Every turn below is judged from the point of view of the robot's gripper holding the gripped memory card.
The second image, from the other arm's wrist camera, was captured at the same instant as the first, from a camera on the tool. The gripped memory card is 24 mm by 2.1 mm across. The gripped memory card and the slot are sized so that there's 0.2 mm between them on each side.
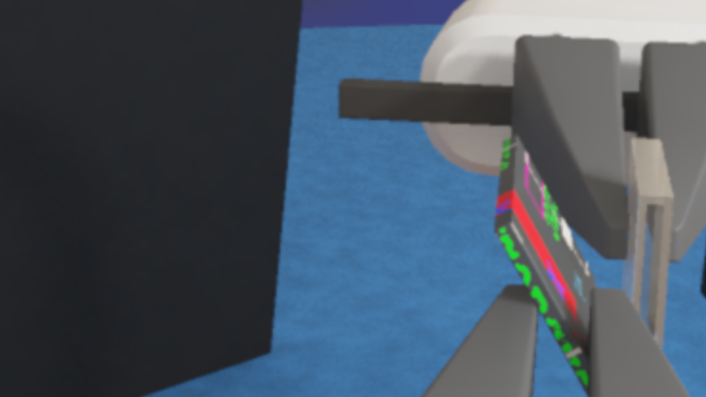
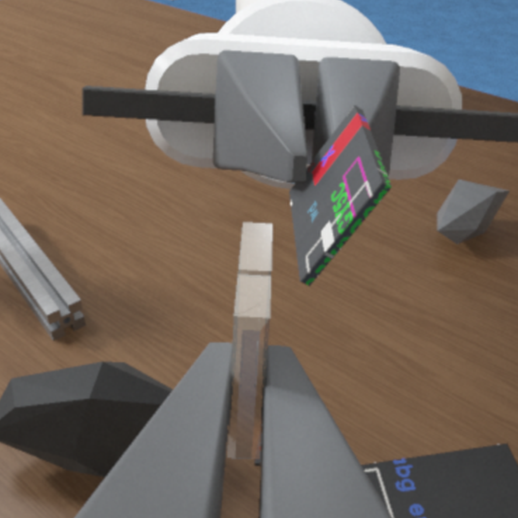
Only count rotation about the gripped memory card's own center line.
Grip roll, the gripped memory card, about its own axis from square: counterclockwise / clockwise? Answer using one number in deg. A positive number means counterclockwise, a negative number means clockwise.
29.7
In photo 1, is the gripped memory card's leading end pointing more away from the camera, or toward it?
away
